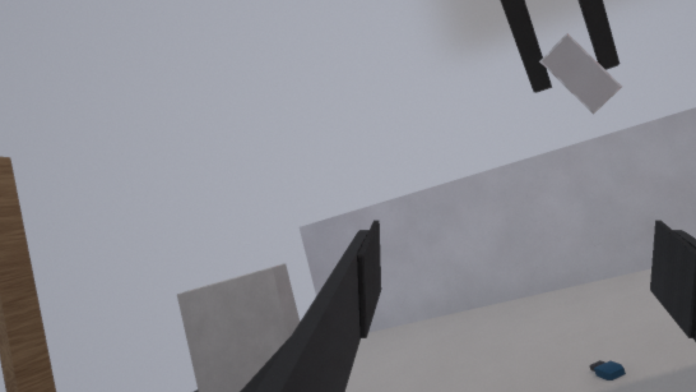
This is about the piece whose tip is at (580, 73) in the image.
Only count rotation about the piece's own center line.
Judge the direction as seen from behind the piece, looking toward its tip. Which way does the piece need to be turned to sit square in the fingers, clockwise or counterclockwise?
counterclockwise
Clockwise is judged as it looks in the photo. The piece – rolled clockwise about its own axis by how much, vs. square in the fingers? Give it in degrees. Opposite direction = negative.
-27
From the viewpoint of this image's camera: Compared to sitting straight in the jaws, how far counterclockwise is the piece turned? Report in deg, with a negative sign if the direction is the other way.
27
